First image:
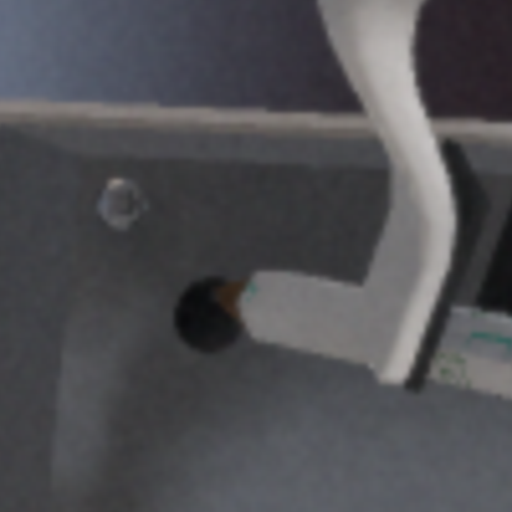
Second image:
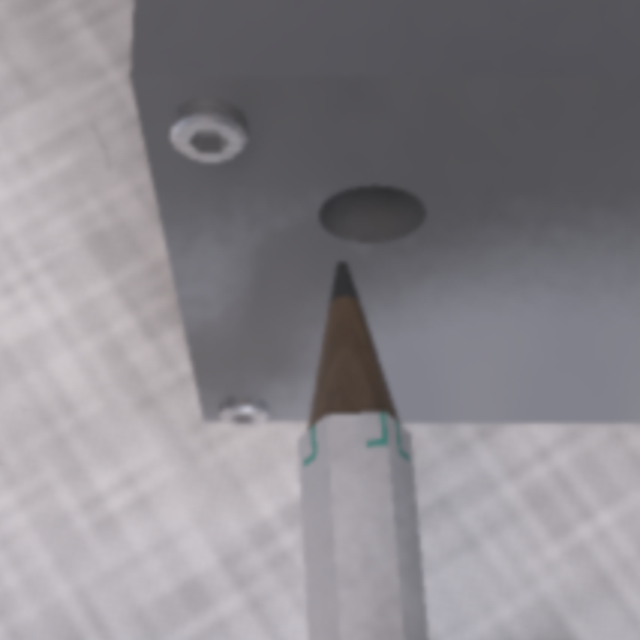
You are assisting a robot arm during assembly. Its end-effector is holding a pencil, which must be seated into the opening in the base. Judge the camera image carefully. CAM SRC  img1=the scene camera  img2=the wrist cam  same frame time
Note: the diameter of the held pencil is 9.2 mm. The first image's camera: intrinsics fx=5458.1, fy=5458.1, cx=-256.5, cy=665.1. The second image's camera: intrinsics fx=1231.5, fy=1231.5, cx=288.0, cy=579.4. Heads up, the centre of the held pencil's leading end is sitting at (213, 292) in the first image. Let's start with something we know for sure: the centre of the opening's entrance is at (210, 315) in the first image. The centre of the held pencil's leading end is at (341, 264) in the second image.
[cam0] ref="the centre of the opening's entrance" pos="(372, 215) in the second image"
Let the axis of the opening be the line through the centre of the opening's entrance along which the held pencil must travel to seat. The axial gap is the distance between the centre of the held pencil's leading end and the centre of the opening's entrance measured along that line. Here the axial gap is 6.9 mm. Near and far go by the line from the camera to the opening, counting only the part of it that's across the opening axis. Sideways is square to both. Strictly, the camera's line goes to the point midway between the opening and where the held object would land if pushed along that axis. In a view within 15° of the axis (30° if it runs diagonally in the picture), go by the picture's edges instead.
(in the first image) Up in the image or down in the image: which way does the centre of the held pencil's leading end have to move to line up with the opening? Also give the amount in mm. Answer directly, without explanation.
down, 2.6 mm
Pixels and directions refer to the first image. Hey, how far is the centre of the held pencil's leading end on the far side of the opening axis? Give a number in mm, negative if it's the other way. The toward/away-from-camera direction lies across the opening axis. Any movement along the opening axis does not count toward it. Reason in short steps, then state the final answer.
The first image: leading end at (213, 292), opening at (210, 315)
The second image: leading end at (341, 264), opening at (372, 215)
Let g be the gap along the axis, d the offset away from the first image's camera, and s the offset downward in the first image
s ≈ -2.6 mm
In the first image it looks -0.8 mm out along the axis: 0.41 g + 0.91 d = -0.8
In the second image it looks 3.9 mm out along the axis: 0.86 g + 0.2 d + 0.47 s = 3.9
Solving: g = 6.9 mm, d = -4.0 mm
Final answer: -4.0
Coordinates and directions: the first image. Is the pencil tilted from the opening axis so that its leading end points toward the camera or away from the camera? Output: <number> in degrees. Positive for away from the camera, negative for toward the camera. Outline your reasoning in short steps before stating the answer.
Leading end at (213, 292)
50 mm back along its center line: (403, 333)
If it were straight, that would be at (377, 363)
The difference has a component of 13.2 px away from the camera
At about 7.98 px/mm, that's 13.2 / 7.98 = 1.7 mm
Its rear end leans asin(1.7 / 50) = 2° that way, so its leading end points toward the camera
Final answer: -2
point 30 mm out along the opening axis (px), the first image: (304, 356)
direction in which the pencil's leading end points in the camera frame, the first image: [-0.35, -0.16, 0.92]
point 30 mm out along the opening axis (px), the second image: (374, 539)
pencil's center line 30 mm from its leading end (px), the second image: (365, 601)
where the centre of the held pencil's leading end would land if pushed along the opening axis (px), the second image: (341, 191)
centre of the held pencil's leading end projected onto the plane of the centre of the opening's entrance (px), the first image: (192, 283)
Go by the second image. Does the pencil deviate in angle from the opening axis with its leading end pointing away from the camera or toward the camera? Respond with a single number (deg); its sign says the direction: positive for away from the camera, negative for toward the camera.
+4
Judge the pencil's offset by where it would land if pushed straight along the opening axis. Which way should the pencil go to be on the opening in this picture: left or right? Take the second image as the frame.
right
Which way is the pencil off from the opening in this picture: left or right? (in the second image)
left
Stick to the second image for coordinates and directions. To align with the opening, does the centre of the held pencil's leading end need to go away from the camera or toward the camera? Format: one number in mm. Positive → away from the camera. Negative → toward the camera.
+3.9
